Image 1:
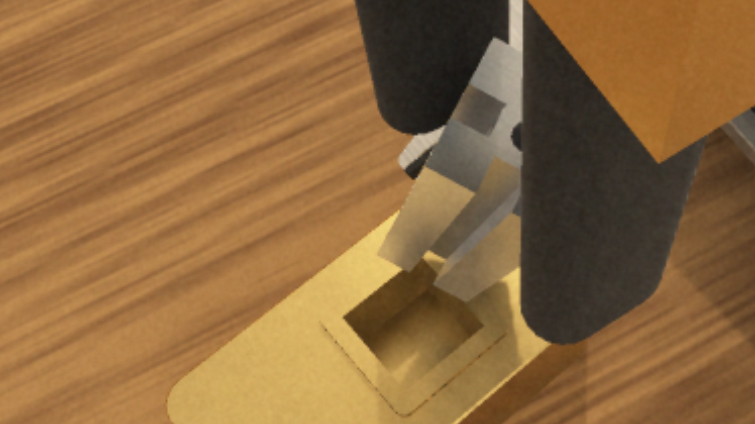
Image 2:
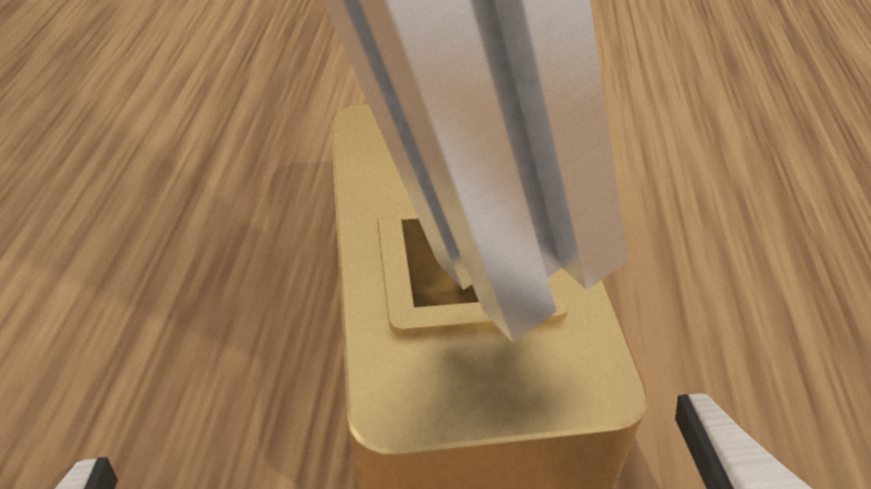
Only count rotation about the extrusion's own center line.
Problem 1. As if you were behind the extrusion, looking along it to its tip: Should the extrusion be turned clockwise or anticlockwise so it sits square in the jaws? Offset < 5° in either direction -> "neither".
Clockwise

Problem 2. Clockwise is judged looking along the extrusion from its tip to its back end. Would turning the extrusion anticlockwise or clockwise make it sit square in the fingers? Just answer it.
Anticlockwise

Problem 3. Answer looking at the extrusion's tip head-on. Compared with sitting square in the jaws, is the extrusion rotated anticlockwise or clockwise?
Clockwise

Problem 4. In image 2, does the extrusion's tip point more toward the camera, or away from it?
Away
